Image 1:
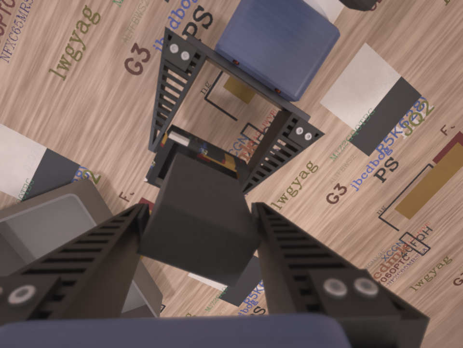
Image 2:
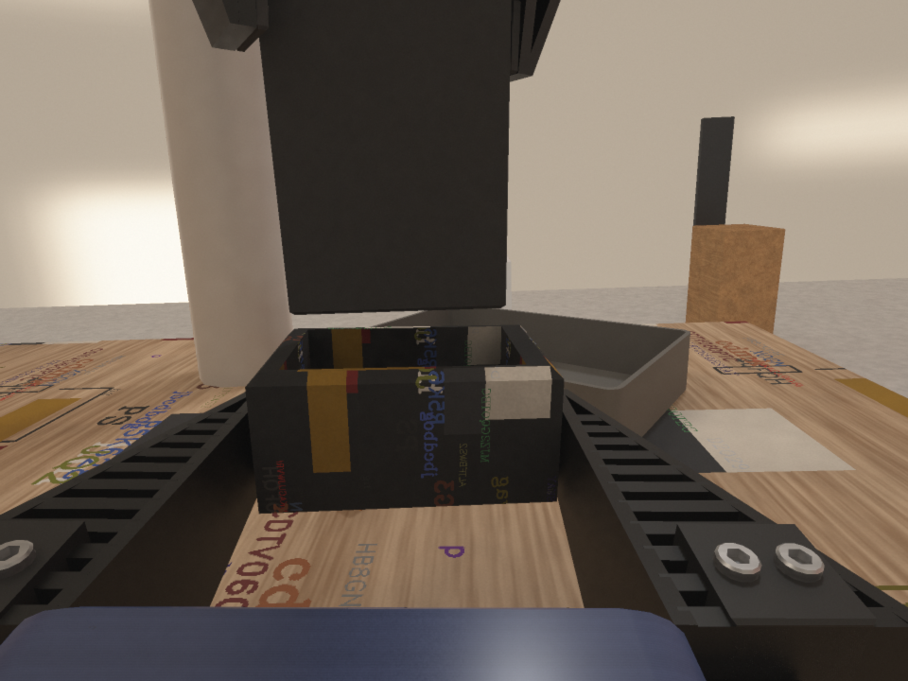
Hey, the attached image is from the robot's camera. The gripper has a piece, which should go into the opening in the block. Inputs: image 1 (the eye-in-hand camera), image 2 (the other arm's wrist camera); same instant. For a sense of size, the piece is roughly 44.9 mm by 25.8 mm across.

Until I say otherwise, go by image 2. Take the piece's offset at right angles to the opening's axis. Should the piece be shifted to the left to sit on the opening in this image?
No
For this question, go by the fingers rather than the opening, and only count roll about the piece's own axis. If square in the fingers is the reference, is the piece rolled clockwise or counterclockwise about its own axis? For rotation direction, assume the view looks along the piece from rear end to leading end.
Clockwise
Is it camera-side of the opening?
Yes.
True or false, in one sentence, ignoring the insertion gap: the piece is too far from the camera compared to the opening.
False, it is not too far from the camera.
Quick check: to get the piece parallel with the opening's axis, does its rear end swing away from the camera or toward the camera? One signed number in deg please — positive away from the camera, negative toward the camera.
2.3
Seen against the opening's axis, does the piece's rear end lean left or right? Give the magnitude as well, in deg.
Left, 1.1 deg
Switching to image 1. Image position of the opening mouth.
(198, 178)
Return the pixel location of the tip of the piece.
(200, 182)
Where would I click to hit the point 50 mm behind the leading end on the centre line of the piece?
(200, 217)
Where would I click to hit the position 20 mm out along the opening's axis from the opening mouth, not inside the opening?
(196, 189)
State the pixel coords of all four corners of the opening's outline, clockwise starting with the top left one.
(173, 141), (241, 174), (219, 211), (154, 182)
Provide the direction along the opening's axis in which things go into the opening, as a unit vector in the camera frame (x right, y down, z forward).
[-0.07, -0.34, 0.94]
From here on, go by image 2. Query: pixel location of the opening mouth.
(405, 345)
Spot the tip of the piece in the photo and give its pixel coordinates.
(400, 297)
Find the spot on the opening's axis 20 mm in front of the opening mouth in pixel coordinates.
(403, 262)
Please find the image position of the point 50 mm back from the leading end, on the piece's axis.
(389, 57)
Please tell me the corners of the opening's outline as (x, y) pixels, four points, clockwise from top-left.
(307, 329), (501, 326), (526, 364), (278, 370)
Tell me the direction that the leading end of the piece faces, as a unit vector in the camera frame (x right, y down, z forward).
[0.01, 0.95, 0.31]
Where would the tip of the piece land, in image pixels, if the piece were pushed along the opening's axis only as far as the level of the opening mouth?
(401, 348)
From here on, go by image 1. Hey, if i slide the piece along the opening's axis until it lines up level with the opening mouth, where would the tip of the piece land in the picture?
(200, 176)
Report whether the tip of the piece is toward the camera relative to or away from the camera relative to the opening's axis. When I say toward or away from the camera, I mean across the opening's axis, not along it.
Toward
